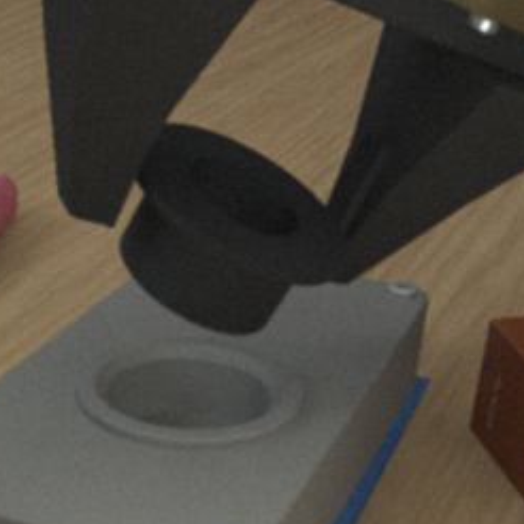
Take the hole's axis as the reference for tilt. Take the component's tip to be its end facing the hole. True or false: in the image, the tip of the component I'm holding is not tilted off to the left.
False
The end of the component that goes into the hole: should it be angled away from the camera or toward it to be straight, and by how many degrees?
Toward the camera, 9°
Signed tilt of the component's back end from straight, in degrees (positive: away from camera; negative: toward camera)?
-9°
